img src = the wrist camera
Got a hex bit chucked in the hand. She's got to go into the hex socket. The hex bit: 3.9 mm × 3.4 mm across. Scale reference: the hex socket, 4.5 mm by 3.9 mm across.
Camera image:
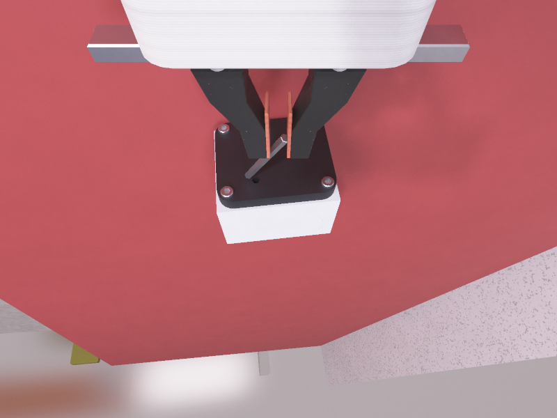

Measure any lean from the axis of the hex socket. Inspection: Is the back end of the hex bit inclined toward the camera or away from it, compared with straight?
The back end is inclined 18° toward the camera.

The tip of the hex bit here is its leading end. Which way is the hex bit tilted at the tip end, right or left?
Left

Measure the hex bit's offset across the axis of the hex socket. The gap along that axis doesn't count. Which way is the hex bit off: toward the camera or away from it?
Away from the camera, 1.4 mm.

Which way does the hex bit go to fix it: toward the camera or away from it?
Toward the camera, 1.4 mm.

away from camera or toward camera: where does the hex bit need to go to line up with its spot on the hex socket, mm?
toward camera, 1.4 mm

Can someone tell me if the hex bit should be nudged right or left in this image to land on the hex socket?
It should be nudged right.

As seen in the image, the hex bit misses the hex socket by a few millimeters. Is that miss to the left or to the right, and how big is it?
To the left, 3.9 mm

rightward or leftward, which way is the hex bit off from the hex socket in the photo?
leftward
